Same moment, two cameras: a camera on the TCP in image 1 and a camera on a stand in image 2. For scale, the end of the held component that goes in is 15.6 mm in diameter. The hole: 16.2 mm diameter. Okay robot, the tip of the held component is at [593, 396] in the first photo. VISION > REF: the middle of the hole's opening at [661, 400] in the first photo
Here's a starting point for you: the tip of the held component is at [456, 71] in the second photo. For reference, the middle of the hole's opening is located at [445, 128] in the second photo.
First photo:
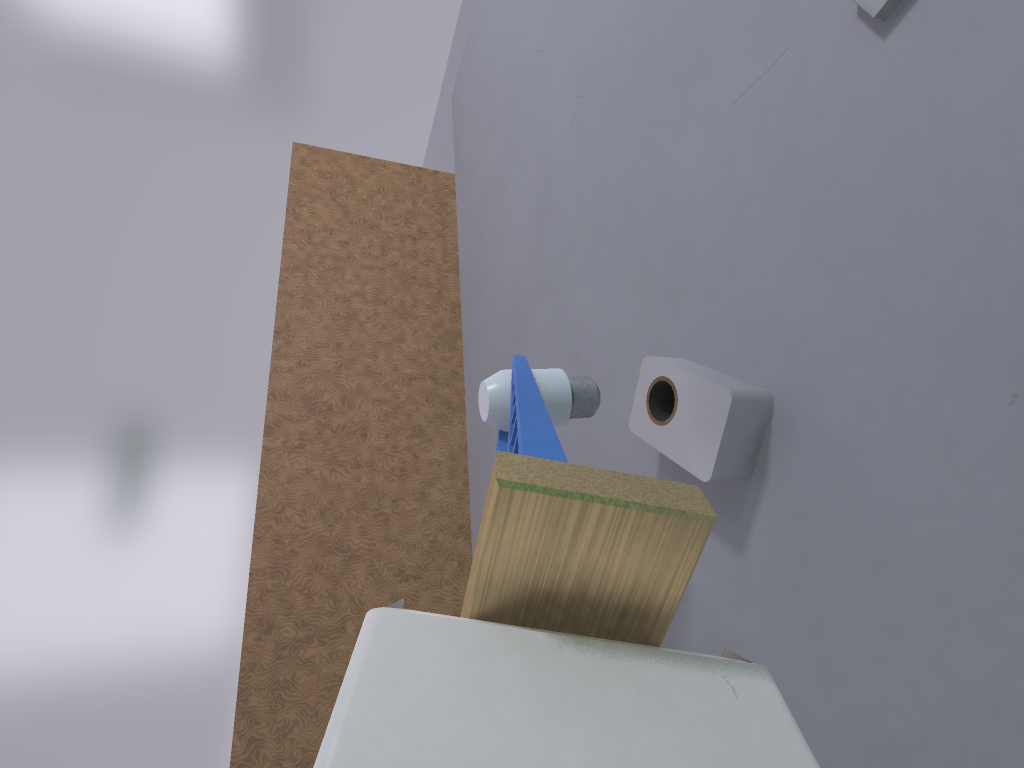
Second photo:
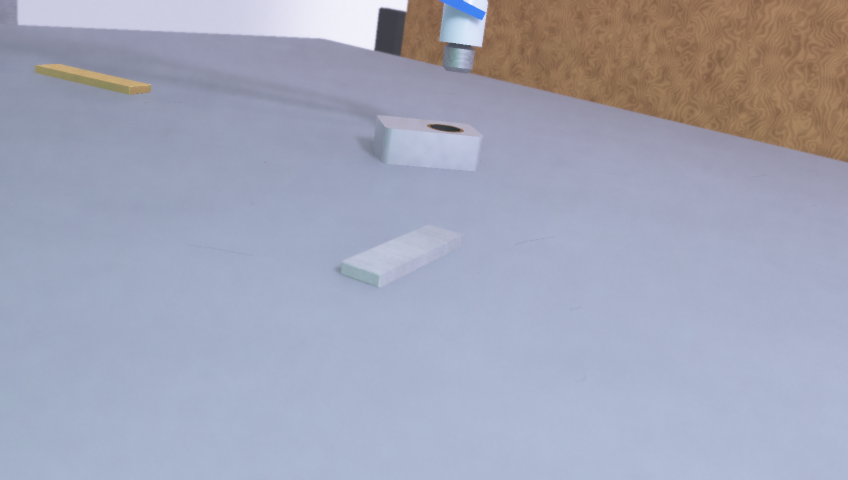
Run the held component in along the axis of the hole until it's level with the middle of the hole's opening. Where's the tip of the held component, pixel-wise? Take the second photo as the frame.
[448, 128]
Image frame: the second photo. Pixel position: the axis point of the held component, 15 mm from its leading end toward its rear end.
[460, 41]
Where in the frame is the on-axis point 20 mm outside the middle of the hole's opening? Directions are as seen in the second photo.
[451, 90]
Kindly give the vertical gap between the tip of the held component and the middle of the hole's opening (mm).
29.4 mm
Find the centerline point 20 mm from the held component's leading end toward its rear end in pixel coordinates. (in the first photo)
[544, 398]
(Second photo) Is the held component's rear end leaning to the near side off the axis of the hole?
no
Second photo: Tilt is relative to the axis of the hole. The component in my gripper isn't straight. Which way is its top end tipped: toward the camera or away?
Away from the camera.
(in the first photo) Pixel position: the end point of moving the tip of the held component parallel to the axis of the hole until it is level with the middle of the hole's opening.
[659, 399]
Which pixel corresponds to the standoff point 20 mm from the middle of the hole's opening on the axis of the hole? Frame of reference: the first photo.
[617, 398]
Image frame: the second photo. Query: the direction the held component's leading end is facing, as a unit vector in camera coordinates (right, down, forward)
[-0.13, 0.96, 0.23]
